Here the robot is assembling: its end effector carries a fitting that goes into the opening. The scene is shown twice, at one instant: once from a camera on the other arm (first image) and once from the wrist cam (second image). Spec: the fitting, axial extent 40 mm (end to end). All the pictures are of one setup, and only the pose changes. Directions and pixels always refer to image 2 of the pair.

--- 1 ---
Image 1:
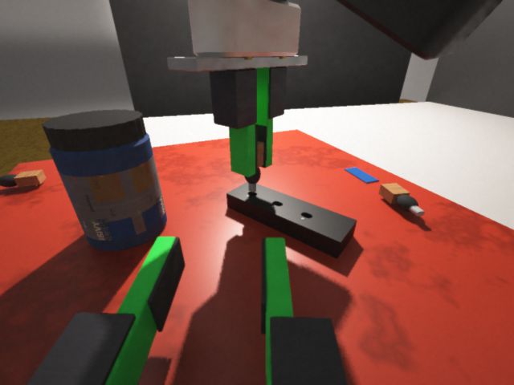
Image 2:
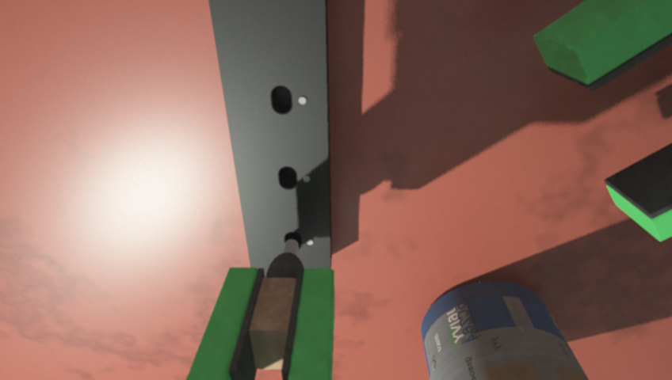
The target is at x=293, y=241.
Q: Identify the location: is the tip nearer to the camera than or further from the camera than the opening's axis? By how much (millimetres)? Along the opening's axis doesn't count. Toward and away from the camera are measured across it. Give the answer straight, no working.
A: 0 mm
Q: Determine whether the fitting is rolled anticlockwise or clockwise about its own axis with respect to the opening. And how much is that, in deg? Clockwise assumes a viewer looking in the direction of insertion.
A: 0°
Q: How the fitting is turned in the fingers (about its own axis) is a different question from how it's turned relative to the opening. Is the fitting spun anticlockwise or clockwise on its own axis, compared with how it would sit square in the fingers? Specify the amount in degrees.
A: 0°
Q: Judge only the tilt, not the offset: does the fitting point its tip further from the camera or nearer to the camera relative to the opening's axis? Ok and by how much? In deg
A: 0°
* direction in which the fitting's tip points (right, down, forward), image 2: [0.03, -0.51, 0.86]

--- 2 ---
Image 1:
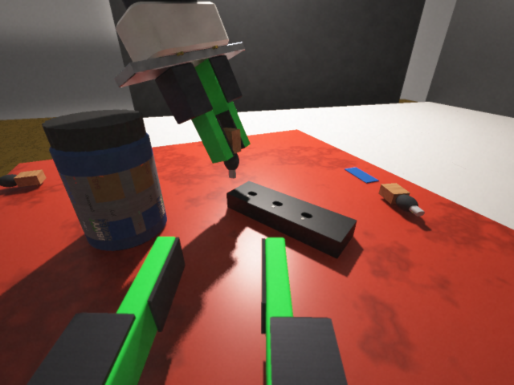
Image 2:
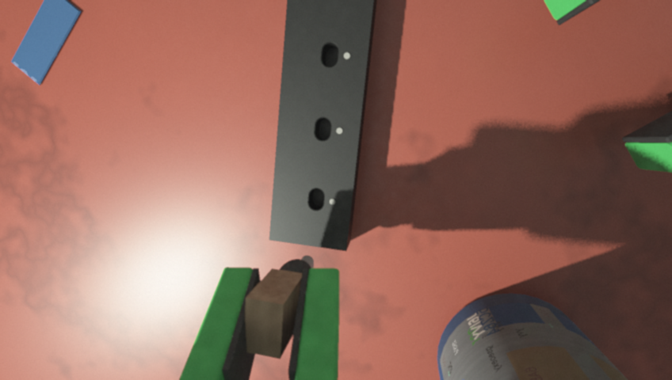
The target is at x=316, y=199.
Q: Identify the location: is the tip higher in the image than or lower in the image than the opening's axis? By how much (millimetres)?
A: 21 mm lower
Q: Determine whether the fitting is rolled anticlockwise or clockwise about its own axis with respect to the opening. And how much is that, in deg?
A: 0°
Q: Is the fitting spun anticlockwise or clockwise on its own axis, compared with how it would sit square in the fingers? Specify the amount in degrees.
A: 5° clockwise
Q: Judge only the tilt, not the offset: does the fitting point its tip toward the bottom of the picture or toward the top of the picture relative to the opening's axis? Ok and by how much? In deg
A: 4° up
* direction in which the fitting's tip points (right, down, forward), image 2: [0.20, -0.20, 0.96]

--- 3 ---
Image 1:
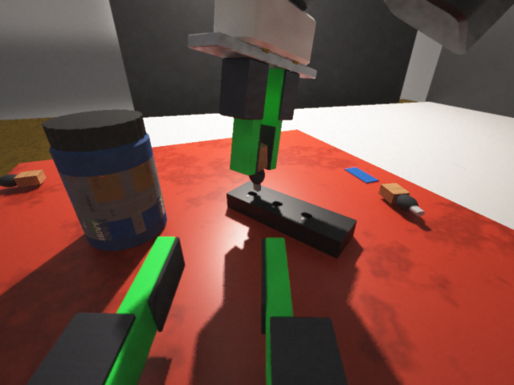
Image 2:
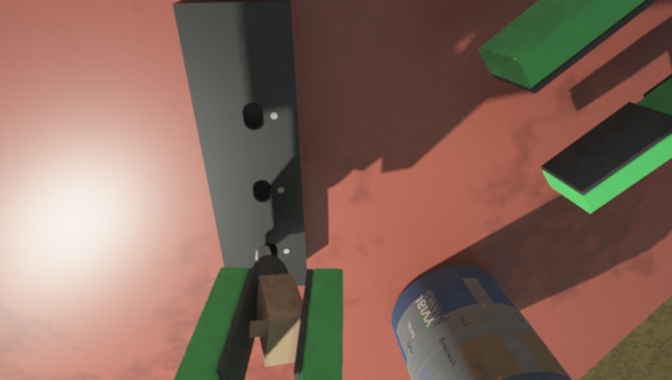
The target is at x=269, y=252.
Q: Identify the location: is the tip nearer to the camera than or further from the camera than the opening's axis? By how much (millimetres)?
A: 3 mm nearer
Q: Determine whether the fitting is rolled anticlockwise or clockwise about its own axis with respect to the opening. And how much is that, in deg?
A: 10° clockwise
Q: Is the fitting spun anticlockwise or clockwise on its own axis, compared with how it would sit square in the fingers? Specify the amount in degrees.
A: 9° clockwise
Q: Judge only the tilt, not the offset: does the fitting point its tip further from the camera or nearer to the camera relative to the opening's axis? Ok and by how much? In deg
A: 5° further
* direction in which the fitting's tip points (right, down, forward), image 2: [-0.31, -0.40, 0.86]

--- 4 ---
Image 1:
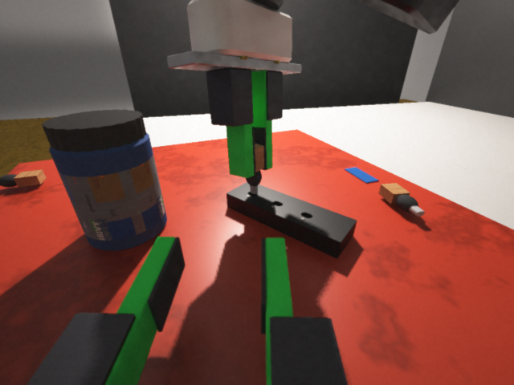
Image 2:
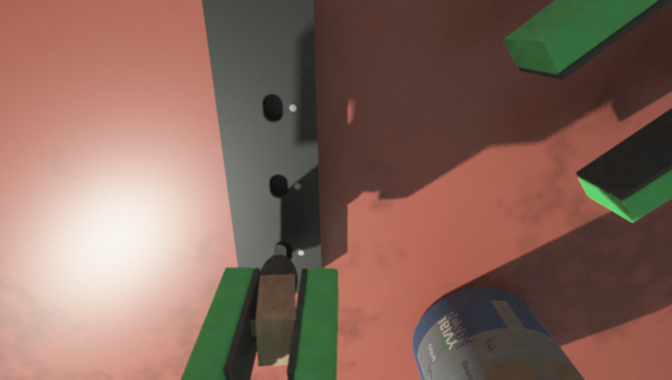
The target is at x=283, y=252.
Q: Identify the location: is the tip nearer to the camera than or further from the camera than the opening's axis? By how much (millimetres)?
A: 0 mm
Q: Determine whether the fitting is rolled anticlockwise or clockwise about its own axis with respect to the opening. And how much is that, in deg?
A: 3° clockwise
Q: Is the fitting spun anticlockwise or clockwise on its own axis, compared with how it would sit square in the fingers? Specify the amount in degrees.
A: 3° clockwise
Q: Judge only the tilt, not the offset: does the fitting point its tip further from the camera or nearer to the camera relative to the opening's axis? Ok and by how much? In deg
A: 1° further
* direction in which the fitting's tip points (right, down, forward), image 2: [-0.12, -0.40, 0.91]

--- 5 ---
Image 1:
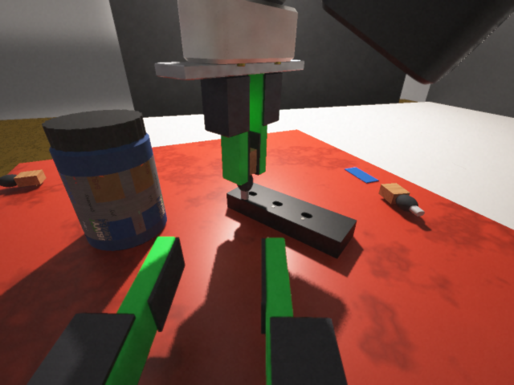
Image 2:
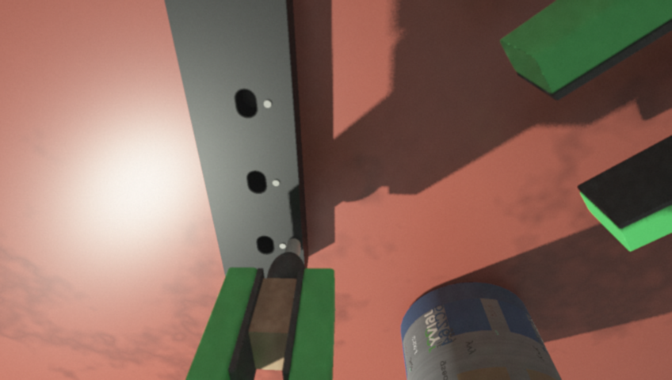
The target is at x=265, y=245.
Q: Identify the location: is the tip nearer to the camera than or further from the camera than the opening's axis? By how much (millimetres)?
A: 3 mm nearer
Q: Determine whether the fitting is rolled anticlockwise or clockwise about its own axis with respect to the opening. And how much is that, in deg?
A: 0°
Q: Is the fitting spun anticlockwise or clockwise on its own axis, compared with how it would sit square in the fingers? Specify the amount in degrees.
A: 0°
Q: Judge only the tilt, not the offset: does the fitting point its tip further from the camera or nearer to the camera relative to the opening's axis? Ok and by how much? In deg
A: 0°
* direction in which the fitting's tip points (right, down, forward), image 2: [0.05, -0.52, 0.85]
